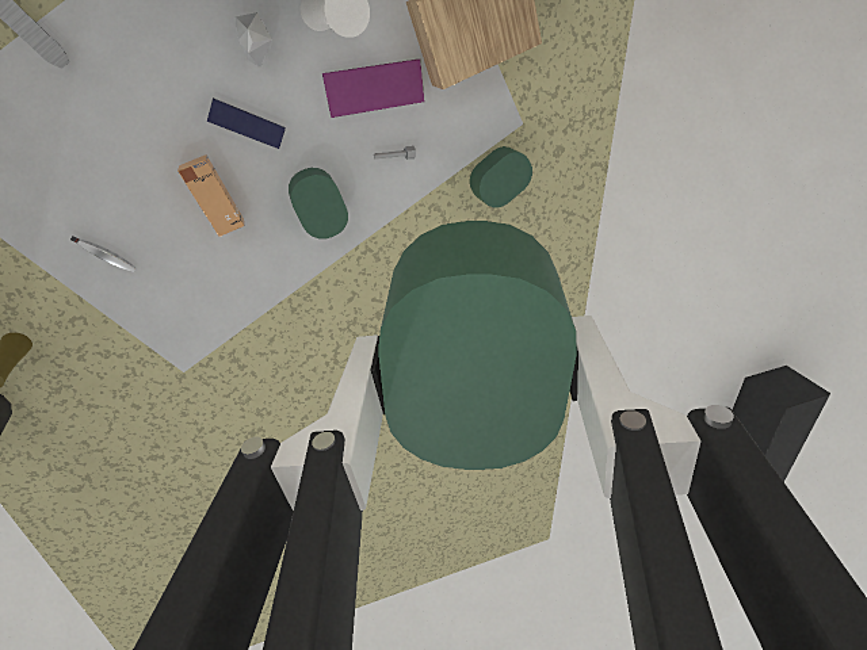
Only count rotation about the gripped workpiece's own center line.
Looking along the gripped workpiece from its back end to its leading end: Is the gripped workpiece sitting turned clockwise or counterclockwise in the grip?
clockwise
